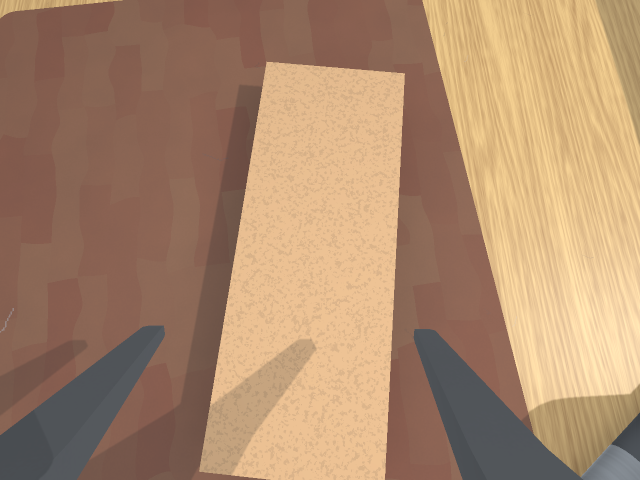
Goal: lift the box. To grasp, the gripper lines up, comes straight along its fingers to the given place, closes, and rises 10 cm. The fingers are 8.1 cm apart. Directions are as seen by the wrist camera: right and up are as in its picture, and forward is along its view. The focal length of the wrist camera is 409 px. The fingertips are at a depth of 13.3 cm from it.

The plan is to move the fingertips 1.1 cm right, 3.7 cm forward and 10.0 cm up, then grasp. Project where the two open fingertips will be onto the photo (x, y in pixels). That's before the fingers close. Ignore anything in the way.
[225, 69] and [420, 71]

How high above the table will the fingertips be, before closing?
6.0 cm

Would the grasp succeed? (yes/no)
no

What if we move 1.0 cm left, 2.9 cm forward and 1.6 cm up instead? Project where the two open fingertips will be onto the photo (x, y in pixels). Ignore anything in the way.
[166, 273] and [370, 275]

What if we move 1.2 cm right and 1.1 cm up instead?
[202, 295] and [452, 298]

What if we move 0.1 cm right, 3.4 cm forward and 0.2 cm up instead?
[197, 306] and [396, 309]

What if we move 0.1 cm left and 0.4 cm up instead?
[161, 317] and [410, 320]

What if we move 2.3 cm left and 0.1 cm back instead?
[91, 330] and [342, 333]

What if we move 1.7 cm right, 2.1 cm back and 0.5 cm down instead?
[195, 364] and [493, 368]
